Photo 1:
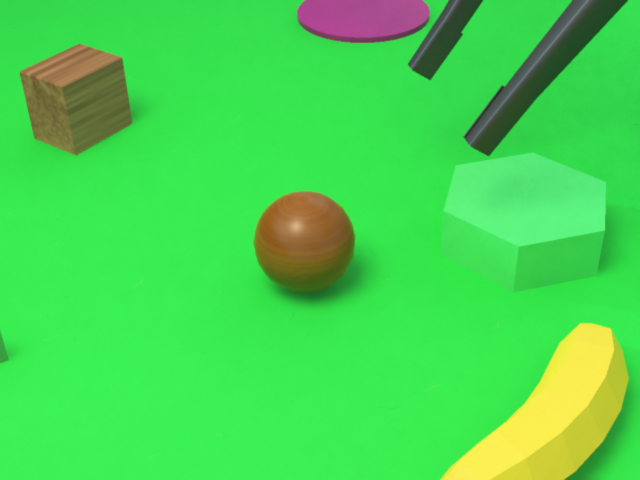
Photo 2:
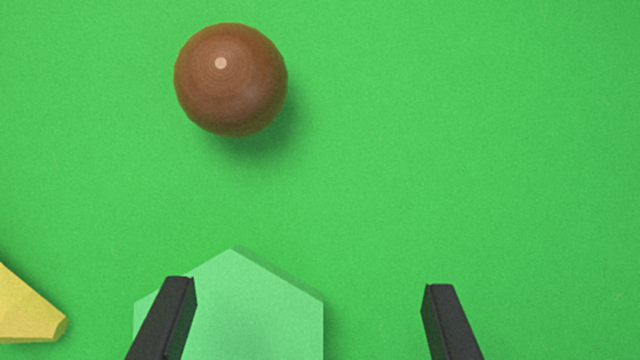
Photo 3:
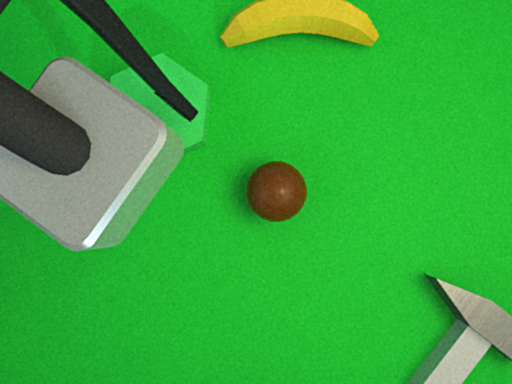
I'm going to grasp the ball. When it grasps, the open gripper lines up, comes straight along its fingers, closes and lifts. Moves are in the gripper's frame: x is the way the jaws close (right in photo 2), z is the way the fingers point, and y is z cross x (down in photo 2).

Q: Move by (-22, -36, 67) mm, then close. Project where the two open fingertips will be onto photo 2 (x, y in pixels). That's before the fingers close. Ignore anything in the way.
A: (169, 88) and (345, 94)

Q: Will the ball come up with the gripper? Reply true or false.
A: true
